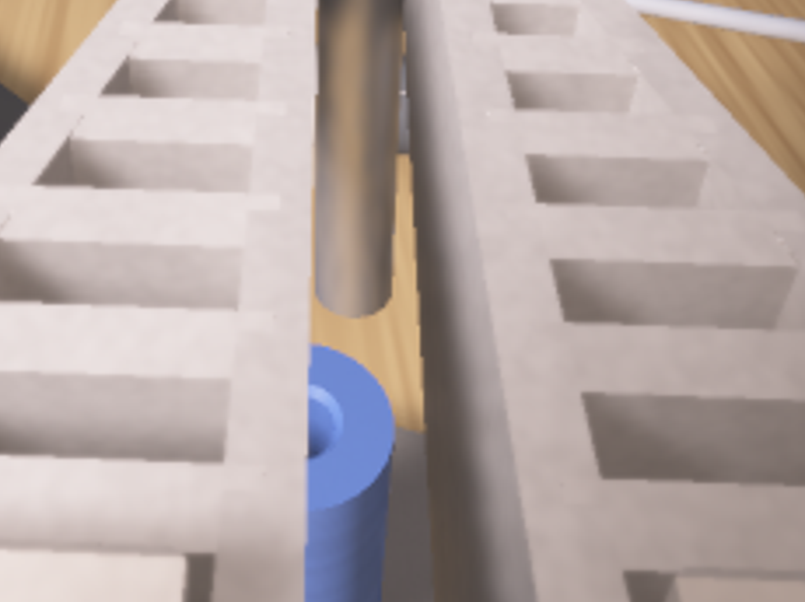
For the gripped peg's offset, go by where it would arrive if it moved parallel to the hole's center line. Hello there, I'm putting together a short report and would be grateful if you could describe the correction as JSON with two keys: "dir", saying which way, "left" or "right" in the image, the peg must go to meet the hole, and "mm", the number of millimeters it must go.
{"dir": "left", "mm": 4.4}
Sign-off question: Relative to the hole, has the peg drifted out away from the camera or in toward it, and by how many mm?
In toward the camera, 4.4 mm
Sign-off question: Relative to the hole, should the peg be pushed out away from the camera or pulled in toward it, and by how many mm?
Out away from the camera, 4.4 mm
